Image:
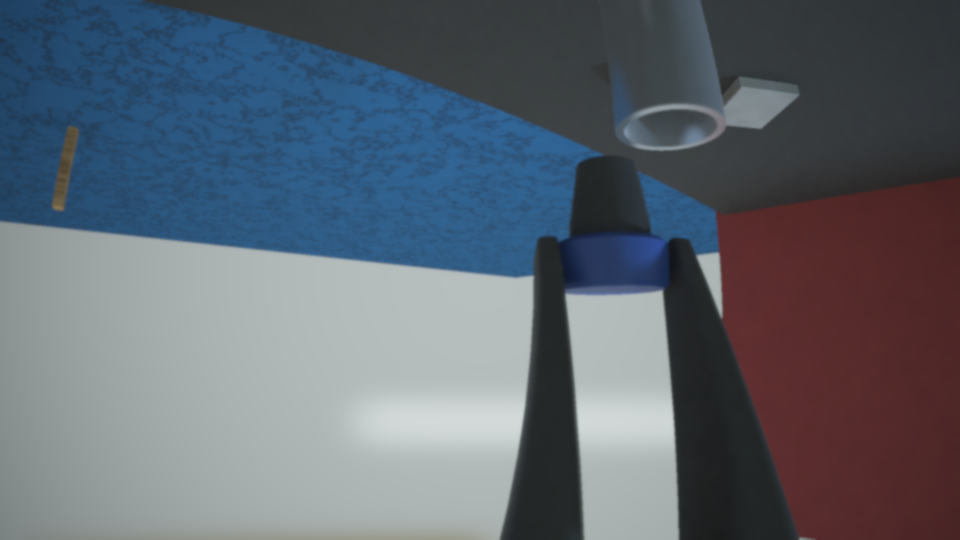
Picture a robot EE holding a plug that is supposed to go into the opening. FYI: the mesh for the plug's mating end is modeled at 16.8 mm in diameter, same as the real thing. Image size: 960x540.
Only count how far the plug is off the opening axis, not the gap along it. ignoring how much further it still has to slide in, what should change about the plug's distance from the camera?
make it closer

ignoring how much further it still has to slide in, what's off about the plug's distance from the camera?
it's too far

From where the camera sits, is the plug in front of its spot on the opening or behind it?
behind

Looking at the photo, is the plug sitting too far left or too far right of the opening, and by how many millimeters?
Too far left, 13.7 mm

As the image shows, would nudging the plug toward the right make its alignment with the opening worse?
No
